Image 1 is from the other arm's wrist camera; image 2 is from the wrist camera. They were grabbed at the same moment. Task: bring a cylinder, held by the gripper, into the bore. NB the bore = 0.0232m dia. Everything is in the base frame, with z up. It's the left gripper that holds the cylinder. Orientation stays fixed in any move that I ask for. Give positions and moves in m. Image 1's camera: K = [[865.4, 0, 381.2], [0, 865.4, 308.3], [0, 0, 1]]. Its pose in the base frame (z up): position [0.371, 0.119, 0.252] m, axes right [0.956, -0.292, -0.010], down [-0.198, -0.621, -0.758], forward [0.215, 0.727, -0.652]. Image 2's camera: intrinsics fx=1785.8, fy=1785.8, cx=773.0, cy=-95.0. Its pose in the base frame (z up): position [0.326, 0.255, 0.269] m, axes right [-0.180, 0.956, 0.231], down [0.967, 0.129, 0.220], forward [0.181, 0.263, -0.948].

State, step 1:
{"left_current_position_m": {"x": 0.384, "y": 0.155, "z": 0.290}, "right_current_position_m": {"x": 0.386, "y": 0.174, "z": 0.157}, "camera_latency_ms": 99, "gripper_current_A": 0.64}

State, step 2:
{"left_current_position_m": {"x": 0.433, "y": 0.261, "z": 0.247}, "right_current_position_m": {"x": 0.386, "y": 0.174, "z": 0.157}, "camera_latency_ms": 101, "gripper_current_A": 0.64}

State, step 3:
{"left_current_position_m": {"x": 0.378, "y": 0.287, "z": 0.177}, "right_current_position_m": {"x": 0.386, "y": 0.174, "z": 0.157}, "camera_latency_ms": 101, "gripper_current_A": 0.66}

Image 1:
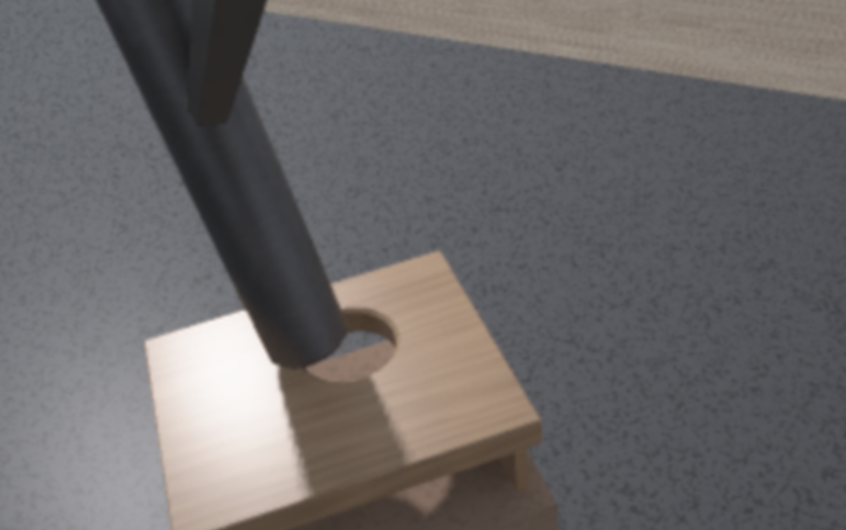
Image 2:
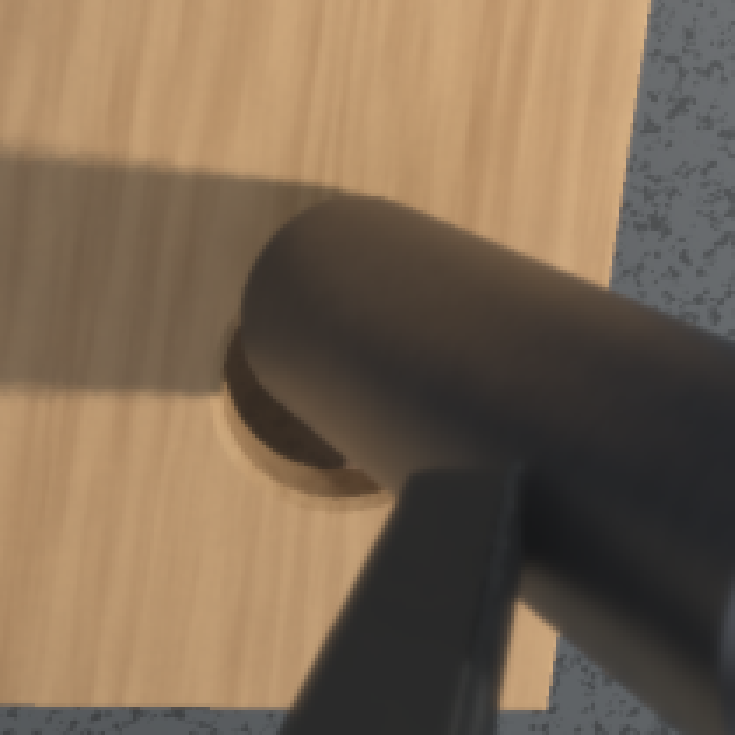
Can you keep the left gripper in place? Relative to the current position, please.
{"x": 0.000, "y": 0.000, "z": 0.000}

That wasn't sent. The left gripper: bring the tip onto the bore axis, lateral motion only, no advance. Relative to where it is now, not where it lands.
{"x": 0.009, "y": 0.002, "z": 0.001}
